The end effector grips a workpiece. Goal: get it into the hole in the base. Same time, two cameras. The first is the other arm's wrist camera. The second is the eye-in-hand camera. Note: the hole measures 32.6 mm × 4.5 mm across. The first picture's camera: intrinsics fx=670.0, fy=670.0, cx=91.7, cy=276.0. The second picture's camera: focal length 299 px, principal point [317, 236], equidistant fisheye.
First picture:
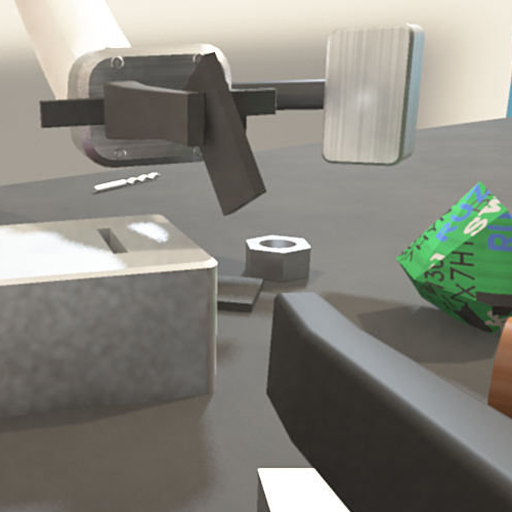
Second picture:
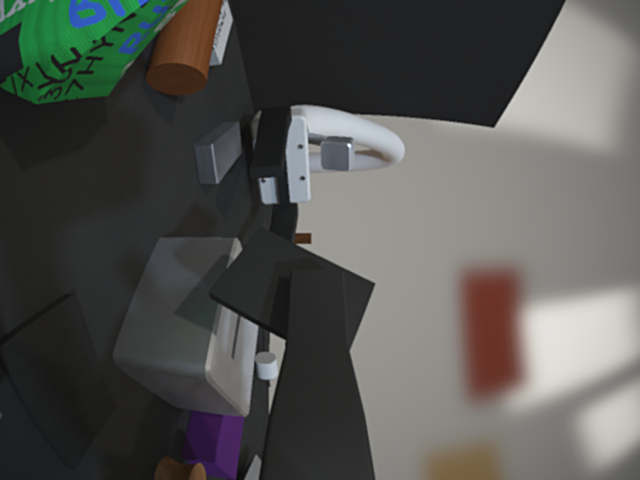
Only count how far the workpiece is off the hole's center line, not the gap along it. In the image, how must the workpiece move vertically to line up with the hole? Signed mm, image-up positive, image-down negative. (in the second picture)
-25.0 mm
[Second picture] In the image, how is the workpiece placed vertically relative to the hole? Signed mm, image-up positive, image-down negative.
+25.0 mm
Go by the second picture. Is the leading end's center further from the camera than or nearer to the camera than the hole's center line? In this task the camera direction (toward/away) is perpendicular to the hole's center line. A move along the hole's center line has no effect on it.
nearer
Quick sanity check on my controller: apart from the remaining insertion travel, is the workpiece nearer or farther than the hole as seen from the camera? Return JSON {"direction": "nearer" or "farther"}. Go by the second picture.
{"direction": "nearer"}
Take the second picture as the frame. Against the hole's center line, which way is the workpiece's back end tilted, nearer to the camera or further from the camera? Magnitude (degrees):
nearer, 1°
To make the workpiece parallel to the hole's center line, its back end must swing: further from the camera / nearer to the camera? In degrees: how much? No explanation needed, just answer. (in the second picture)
further, 1°
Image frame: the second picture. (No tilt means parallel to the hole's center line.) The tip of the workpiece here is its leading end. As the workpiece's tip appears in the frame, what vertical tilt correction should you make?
Tip tilted down
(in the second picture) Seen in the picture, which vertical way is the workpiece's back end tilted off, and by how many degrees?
Down, 27°
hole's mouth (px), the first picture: [111, 240]
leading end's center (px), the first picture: [243, 205]
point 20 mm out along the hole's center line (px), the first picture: [109, 176]
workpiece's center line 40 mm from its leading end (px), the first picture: [201, 88]
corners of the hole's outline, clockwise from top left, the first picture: [96, 229], [109, 228], [128, 252], [113, 253]
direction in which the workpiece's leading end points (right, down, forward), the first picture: [0.32, 0.94, -0.07]
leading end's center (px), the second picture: [236, 259]
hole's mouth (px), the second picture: [237, 325]
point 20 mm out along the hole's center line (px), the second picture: [282, 326]
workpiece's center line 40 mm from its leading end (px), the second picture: [345, 315]
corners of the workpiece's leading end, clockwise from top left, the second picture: [261, 226], [260, 233], [209, 297], [208, 291]
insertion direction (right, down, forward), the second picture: [-1.00, 0.00, 0.00]
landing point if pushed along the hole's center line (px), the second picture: [213, 259]
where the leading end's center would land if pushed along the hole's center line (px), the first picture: [243, 230]
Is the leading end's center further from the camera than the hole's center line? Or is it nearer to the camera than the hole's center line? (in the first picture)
further
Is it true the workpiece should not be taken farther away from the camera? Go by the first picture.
Yes
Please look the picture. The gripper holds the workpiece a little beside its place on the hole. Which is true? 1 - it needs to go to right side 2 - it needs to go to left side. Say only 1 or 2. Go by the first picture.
2
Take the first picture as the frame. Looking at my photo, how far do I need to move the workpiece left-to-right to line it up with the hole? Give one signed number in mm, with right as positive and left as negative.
-41.7 mm
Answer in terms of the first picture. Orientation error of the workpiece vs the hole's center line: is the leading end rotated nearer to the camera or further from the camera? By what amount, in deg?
nearer, 19°
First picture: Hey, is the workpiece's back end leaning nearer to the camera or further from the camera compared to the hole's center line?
further
